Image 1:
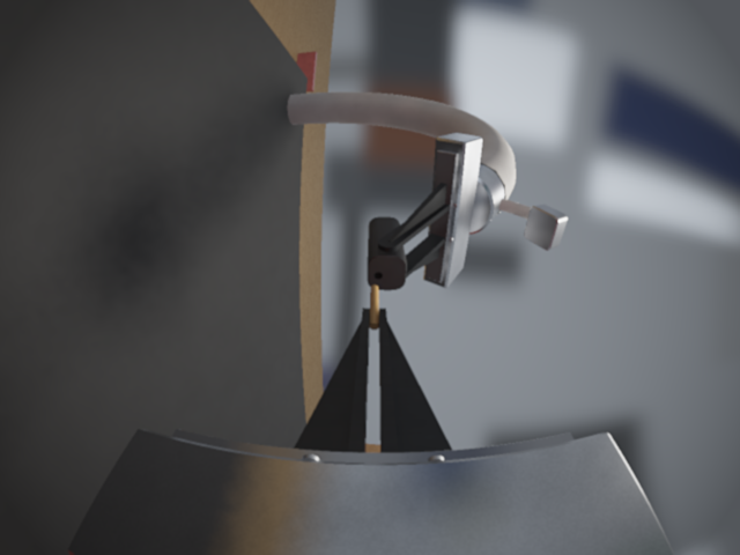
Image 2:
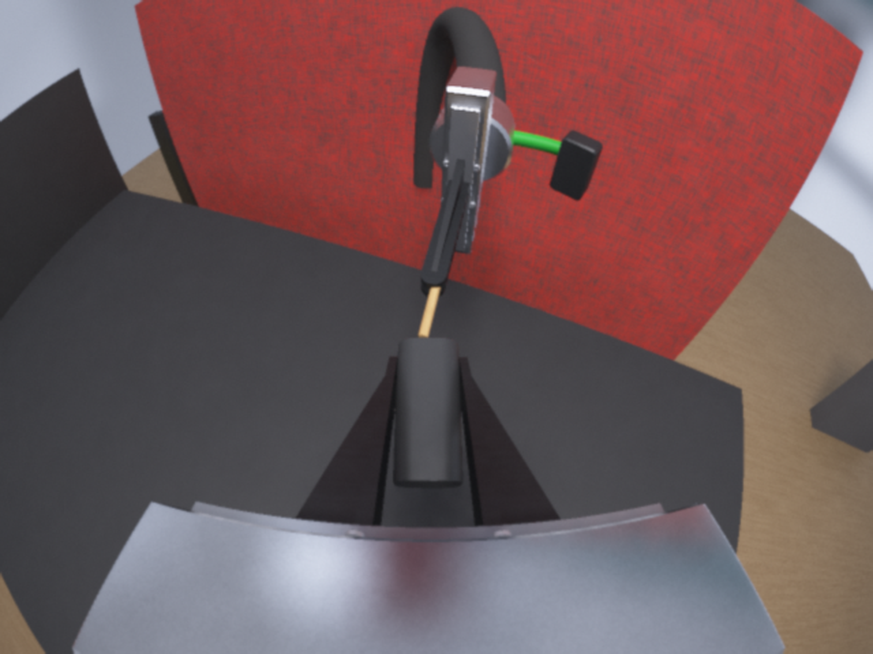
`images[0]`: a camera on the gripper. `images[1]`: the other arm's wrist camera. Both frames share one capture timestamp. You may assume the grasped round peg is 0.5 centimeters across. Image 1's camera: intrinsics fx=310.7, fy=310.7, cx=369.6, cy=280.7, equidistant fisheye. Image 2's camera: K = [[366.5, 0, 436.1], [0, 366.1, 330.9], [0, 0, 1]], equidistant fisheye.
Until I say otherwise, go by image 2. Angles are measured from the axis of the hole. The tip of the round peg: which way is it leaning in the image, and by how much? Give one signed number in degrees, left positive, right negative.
12°
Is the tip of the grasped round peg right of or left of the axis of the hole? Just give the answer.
Left
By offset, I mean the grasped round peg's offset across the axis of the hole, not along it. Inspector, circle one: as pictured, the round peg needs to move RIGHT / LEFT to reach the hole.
Right
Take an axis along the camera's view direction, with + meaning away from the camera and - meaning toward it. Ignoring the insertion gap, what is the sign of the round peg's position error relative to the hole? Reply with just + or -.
+
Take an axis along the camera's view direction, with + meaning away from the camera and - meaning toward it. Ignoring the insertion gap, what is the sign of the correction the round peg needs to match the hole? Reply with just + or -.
-
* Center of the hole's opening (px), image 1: (378, 275)
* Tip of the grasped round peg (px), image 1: (374, 288)
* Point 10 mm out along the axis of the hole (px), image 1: (378, 284)
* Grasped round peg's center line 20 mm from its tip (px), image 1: (374, 303)
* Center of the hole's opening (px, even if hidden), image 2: (425, 355)
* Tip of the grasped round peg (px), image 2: (422, 337)
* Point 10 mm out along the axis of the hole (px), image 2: (426, 337)
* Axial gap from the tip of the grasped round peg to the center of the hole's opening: 11.9 mm
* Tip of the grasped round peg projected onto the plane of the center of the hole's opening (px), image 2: (422, 358)
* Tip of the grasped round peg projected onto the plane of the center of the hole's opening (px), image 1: (374, 277)
